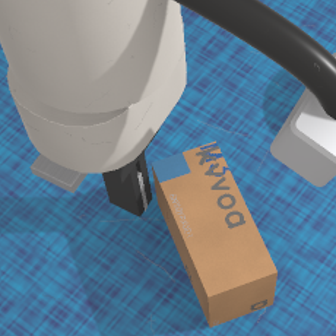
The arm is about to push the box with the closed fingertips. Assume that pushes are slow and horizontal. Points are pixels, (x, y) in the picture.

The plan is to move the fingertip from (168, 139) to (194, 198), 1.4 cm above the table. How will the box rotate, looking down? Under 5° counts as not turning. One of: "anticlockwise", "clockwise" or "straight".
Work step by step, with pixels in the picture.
In the picture, it goes mostly down.
The center of mass is at (213, 234). Projected to the push's height, it's at (213, 240).
The push's line passes through the center of mass.
Pushing down, through the center of mass, slides it with almost no turn.
Answer: straight
